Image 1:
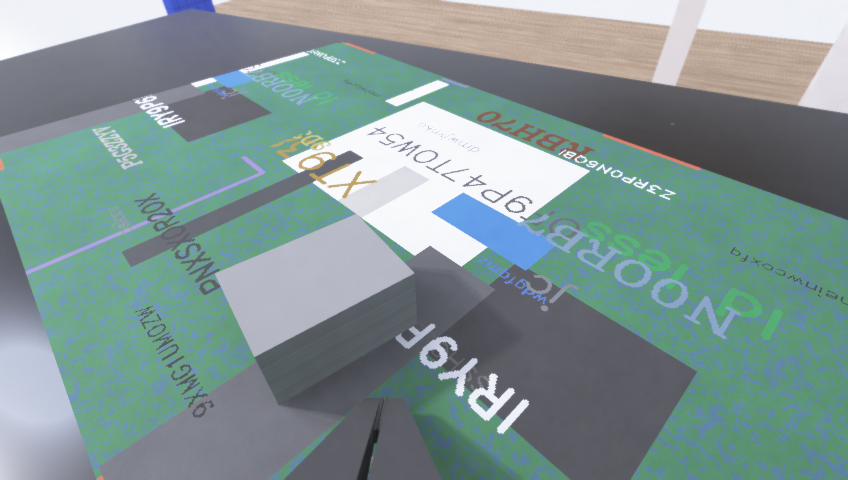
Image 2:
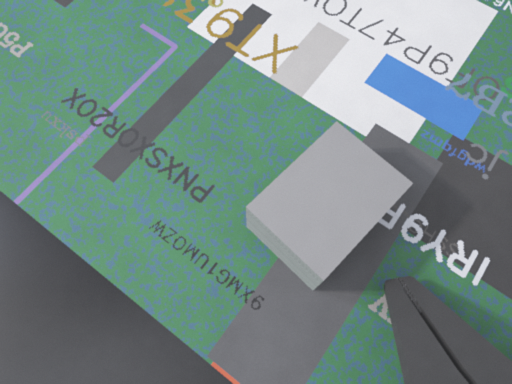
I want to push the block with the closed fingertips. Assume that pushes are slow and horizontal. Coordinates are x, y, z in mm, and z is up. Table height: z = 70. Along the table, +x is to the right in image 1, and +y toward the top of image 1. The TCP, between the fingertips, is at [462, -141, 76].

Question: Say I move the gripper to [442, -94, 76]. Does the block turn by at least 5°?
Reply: Yes

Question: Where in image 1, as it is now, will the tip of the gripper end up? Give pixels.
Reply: [346, 297]

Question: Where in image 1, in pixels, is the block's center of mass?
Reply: [321, 300]

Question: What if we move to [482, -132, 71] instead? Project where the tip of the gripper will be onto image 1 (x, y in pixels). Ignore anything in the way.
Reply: [445, 383]

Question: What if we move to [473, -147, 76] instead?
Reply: [419, 418]

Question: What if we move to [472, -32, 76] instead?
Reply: [419, 207]

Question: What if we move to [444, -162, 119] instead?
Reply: [287, 400]

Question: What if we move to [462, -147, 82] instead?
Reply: [382, 409]
